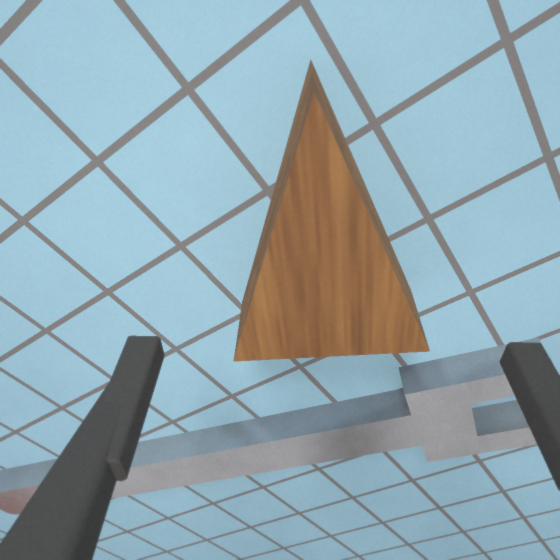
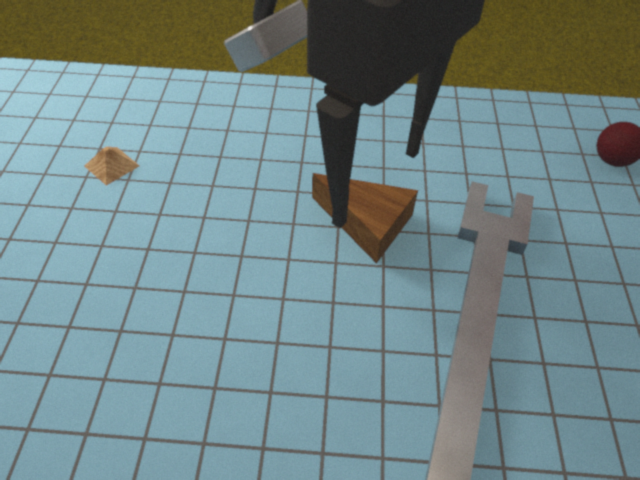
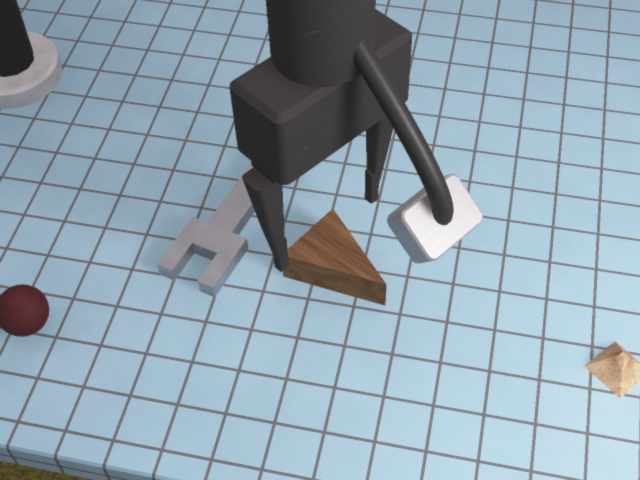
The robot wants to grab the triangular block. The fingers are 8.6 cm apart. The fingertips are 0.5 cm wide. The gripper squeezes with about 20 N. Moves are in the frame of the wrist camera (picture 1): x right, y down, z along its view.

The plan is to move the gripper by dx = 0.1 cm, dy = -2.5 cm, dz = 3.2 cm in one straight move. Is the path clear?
Yes.

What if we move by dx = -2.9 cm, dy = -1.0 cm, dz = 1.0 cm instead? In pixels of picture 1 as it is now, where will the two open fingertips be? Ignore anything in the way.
(67, 304) and (377, 308)
